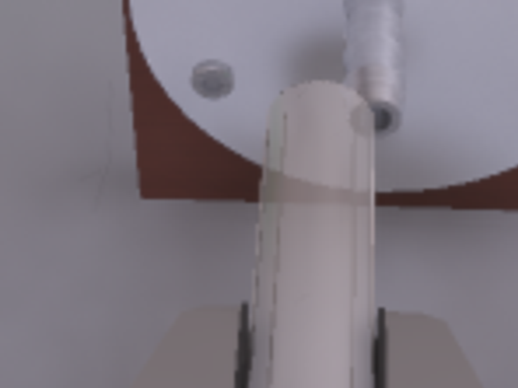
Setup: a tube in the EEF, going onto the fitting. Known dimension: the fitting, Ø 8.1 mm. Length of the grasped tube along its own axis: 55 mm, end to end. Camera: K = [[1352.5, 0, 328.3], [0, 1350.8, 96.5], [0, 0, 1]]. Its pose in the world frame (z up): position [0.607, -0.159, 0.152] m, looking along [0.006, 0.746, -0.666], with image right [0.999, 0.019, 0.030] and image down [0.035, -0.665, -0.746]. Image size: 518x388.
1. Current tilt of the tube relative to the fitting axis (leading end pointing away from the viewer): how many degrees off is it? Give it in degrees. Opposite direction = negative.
0
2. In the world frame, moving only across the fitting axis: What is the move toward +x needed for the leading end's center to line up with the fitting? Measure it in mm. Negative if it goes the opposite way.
6.6
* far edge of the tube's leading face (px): (320, 157)
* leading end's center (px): (319, 119)
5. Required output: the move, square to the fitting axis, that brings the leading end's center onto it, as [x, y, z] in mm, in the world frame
[6.6, 0.0, 0.2]
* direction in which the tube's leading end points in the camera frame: [0.02, -0.67, 0.75]
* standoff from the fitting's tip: 0.1 mm
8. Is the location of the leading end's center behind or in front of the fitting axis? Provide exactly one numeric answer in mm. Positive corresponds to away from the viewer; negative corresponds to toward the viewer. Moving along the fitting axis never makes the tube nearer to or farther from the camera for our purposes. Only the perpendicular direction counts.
0.0
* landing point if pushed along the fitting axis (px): (319, 118)
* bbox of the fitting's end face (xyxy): [348, 99, 401, 138]
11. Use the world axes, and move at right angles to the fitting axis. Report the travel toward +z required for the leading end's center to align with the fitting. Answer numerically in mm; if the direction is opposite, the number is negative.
0.2
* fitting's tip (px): (375, 119)
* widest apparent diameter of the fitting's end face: 53 px
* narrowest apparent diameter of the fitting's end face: 38 px
